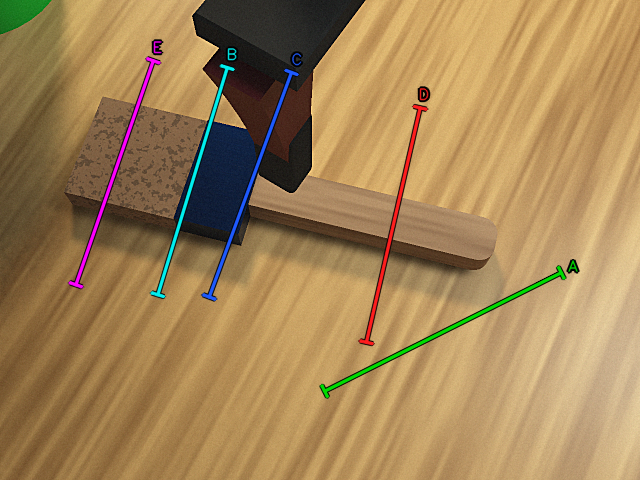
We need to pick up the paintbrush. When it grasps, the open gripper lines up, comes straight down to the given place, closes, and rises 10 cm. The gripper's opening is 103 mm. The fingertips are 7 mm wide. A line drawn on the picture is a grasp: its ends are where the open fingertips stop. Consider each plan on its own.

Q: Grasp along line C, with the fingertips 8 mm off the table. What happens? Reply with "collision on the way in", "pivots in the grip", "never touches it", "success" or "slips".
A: success

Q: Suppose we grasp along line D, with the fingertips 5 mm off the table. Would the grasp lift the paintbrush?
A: Yes

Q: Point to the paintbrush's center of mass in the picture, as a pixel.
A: [248, 188]

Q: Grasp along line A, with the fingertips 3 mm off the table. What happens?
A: The fingers miss it, and close on air.
